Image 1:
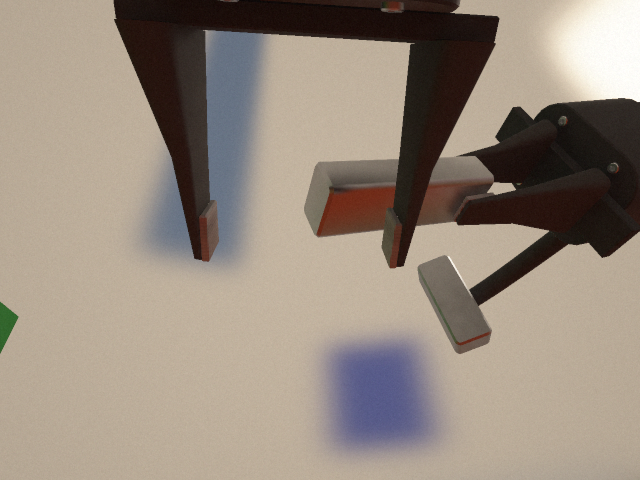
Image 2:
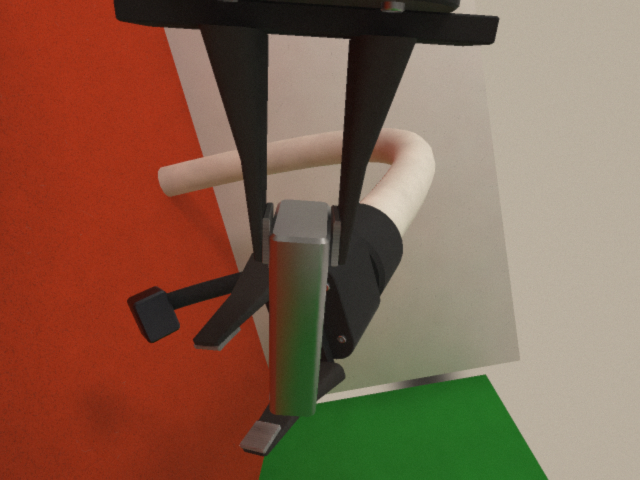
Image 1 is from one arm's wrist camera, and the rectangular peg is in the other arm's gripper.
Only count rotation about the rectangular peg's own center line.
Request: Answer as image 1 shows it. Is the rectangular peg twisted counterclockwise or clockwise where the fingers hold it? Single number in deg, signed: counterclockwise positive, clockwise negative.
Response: 3
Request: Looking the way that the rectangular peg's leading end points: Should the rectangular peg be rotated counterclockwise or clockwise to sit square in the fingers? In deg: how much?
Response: Counterclockwise, 3 degrees
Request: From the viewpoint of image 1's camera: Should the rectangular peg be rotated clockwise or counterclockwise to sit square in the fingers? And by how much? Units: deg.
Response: Clockwise, 3 degrees
